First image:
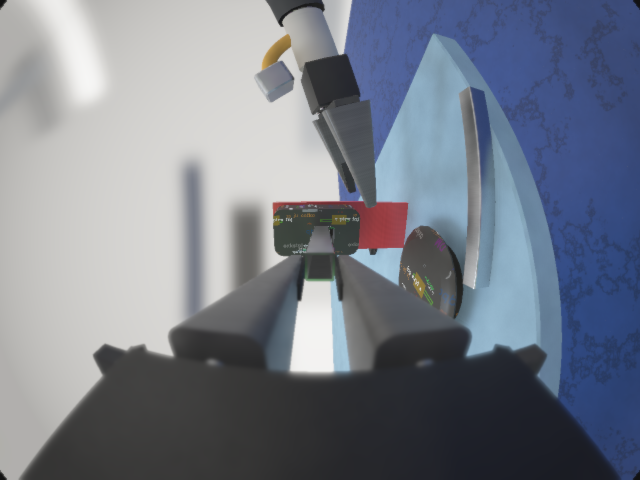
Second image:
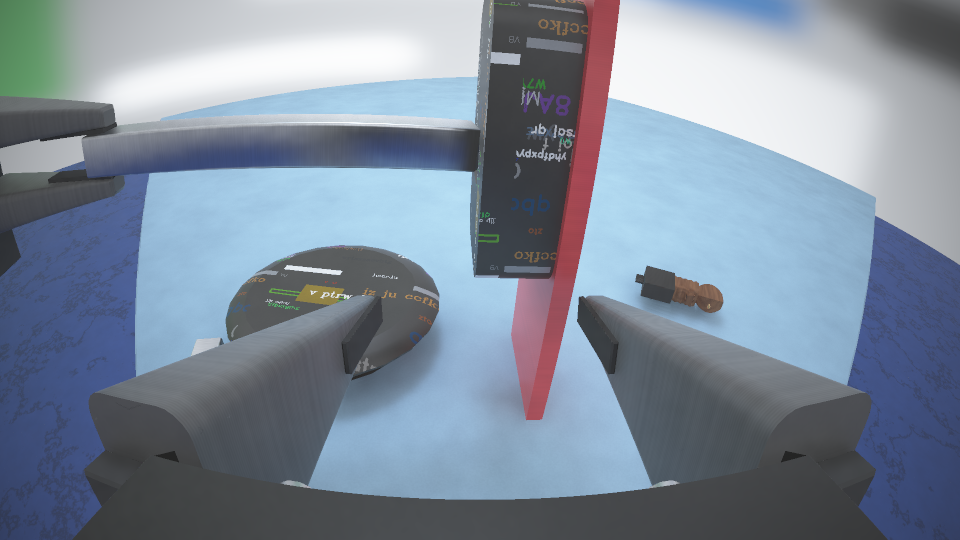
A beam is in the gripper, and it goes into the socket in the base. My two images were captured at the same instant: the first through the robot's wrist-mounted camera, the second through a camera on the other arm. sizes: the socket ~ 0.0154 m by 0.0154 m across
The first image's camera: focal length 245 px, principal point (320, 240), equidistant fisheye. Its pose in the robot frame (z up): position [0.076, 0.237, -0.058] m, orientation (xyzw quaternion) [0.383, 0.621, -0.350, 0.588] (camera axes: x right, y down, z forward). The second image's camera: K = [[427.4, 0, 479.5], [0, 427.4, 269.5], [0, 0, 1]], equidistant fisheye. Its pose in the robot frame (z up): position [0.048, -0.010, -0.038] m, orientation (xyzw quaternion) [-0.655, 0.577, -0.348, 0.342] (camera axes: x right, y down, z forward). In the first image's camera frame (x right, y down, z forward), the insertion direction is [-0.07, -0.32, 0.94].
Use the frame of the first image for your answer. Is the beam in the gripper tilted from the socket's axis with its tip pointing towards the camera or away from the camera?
Away
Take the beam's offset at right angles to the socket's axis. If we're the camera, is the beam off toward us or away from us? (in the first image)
toward us
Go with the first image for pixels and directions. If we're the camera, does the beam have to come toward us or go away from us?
away from us
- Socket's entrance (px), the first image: (325, 236)
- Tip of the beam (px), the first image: (321, 233)
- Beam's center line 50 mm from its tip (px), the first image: (321, 240)
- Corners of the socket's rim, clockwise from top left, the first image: (318, 229), (333, 229), (332, 243), (318, 243)
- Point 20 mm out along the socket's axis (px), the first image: (327, 242)
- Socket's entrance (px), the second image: (476, 155)
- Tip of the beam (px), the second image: (472, 145)
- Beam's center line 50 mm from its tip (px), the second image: (324, 139)
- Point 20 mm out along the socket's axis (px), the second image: (420, 153)
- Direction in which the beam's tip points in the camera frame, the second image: [0.96, -0.01, 0.27]
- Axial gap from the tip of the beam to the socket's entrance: 0.0020 m
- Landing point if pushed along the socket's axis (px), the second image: (478, 145)
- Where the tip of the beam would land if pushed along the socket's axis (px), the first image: (321, 232)
